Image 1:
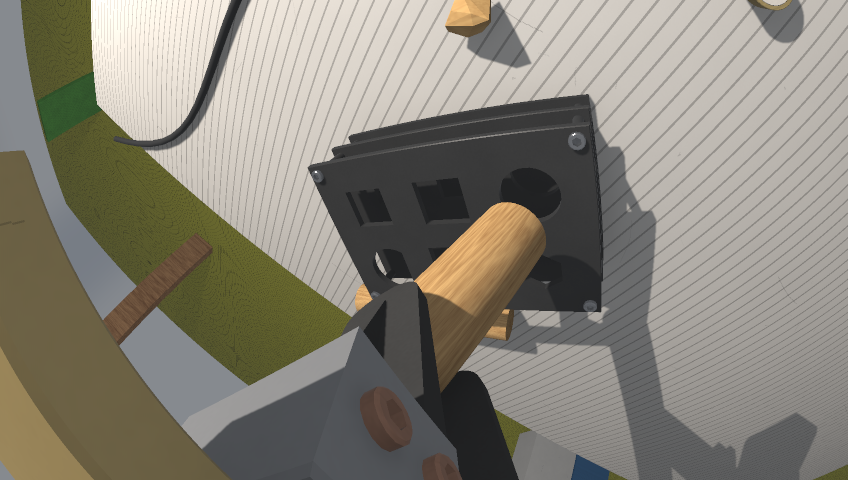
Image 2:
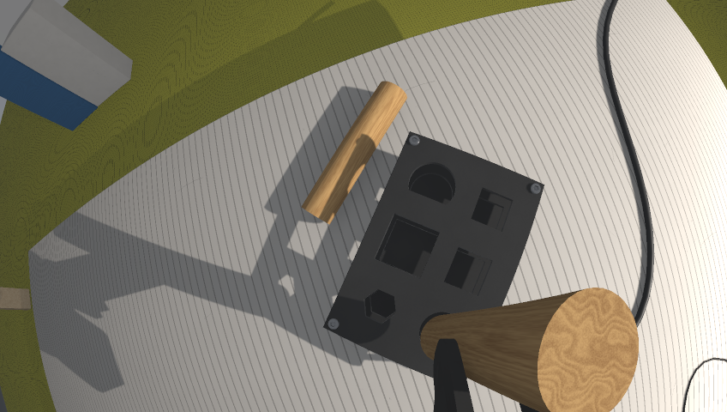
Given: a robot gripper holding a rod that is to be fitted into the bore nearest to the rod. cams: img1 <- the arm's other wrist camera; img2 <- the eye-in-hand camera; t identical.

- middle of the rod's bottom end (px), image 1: (513, 234)
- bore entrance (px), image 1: (529, 196)
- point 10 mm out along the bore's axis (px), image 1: (525, 209)
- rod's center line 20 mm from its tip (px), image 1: (487, 265)
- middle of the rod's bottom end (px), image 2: (444, 338)
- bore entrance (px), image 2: (440, 333)
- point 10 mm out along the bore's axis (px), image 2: (441, 336)
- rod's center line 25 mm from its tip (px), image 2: (457, 340)
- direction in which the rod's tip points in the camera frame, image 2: [0.02, 0.35, 0.94]
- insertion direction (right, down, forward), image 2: [0.19, 0.19, 0.96]
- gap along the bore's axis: 25.4 mm
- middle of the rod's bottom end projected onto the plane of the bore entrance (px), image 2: (441, 329)
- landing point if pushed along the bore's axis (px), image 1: (525, 198)

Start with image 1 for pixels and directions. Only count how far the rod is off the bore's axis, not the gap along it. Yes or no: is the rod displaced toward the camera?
No

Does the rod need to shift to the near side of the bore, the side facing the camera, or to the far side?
near

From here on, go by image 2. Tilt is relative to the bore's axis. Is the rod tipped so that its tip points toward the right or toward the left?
Its tip points toward the left.

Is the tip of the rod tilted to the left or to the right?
The tip is tilted to the left.

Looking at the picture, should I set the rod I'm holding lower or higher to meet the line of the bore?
lower

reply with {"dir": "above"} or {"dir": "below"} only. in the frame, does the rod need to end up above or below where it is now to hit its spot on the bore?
{"dir": "below"}
